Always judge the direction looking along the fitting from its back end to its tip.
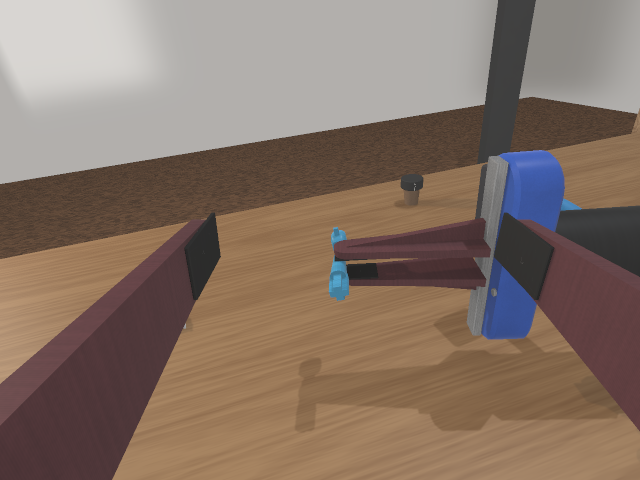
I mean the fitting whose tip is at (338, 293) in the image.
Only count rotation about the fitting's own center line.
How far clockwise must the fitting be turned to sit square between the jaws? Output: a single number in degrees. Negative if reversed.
-8
